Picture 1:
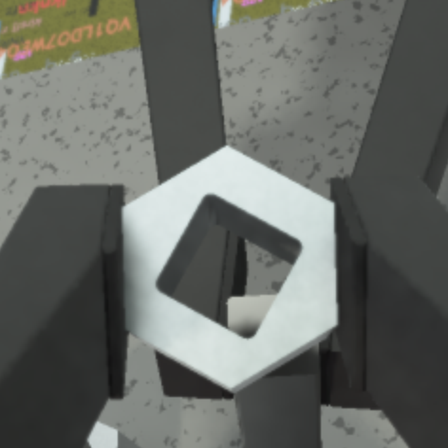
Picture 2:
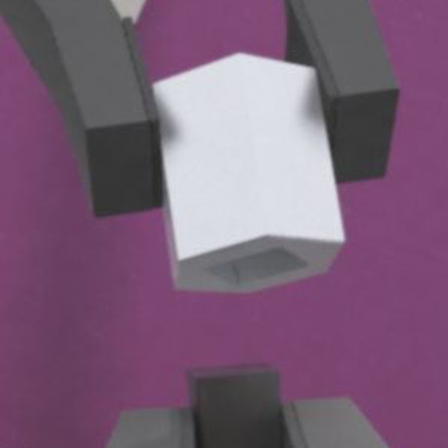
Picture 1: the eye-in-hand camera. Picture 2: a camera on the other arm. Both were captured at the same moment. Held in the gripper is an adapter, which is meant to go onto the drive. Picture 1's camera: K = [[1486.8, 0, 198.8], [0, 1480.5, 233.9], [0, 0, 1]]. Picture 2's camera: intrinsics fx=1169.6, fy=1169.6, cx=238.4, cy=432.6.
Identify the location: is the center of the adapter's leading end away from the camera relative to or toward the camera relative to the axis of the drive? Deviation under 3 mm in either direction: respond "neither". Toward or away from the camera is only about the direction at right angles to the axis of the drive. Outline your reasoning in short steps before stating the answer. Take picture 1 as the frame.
Picture 1: leading end at (232, 287), drive at (273, 335)
Picture 2: leading end at (257, 267), drive at (231, 369)
Let g be the gap along the axis, d the offset away from picture 1's camera, and s the offset to the right in picture 1
s ≈ -4.9 mm
In picture 1 it looks 6.8 mm out along the axis: 0.39 g + 0.92 d + 0.03 s = 6.8
In picture 2 it looks 15.2 mm out along the axis: 0.99 g - 0.12 d - 0.03 s = 15.2
Solving: g = 15.3 mm, d = 1.1 mm
Answer: neither
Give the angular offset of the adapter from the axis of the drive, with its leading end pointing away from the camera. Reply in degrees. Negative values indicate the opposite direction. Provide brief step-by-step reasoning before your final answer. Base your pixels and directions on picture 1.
If it were straight, the adapter would be seen about 25° from end-on
It's seen about 5° from end-on
Its rear end leans 25 - 5 = 20° toward the camera, so its leading end points away from the camera
Answer: 20
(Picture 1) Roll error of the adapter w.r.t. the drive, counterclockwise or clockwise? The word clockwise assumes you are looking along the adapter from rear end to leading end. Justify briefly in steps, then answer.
Across its leading end, its midline runs from (146, 240) to (319, 335)
Matched to the drive, that would run from (133, 292) to (331, 282)
So it's rolled about 32° clockwise
Answer: clockwise
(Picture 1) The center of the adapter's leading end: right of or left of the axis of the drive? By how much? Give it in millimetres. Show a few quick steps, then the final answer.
Leading end at (232, 287), drive at (273, 335)
Gap along the axis ≈ 15.3 mm
Pushed straight on, it lands at (238, 332)
Its miss has a component of 34.2 px left
Scale that way ≈ 7.01 px/mm
Offset = 34.2 / 7.01 = 4.9 mm
Answer: 4.9 mm left
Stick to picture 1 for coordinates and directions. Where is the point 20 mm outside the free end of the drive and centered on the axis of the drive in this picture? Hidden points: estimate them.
(268, 275)
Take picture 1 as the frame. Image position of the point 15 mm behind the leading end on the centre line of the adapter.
(230, 276)
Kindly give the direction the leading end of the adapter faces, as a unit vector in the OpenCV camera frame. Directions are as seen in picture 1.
[0.04, 0.13, 0.99]
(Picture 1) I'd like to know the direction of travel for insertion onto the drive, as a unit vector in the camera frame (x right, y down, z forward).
[0.08, 0.45, 0.89]
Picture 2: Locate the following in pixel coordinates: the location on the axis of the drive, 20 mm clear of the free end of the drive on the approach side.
(221, 238)
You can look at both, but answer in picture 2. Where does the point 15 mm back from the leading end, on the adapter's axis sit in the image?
(242, 173)
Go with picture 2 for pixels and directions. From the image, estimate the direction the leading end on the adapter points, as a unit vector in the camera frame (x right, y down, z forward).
[0.15, 0.98, -0.15]
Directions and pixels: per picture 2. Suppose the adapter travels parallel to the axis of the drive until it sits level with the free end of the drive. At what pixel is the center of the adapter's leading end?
(263, 367)
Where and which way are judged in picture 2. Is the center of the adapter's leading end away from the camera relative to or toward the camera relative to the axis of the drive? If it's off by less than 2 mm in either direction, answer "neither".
neither
